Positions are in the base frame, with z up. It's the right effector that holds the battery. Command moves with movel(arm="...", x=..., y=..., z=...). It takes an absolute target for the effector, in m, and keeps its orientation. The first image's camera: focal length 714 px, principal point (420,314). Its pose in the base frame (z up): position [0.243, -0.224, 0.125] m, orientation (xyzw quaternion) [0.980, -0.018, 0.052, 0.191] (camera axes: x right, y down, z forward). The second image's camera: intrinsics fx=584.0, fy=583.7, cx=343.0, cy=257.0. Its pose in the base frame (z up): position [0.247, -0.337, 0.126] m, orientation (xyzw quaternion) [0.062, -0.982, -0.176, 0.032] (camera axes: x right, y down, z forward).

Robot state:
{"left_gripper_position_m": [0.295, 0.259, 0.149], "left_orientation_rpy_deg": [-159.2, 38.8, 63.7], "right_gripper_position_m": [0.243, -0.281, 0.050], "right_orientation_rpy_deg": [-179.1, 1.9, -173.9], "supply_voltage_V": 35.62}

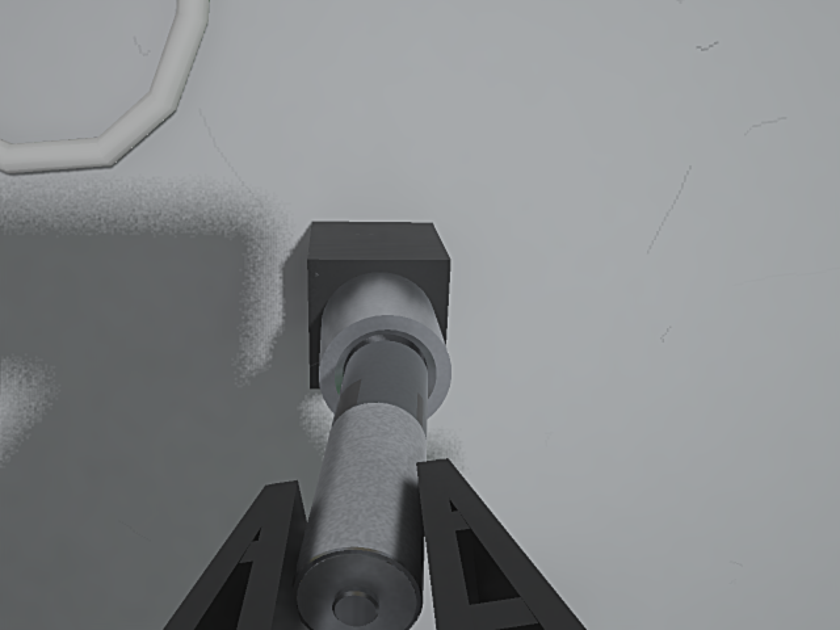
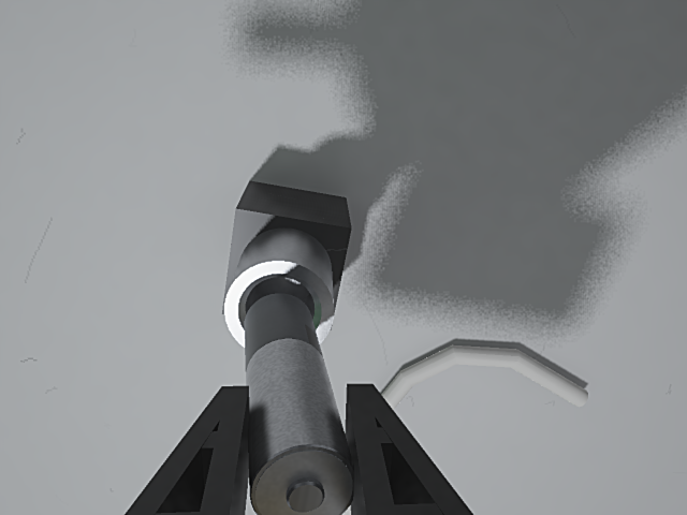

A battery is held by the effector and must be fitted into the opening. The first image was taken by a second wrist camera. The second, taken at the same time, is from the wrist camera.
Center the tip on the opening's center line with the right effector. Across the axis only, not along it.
movel(arm="right", x=0.243, y=-0.282, z=0.050)
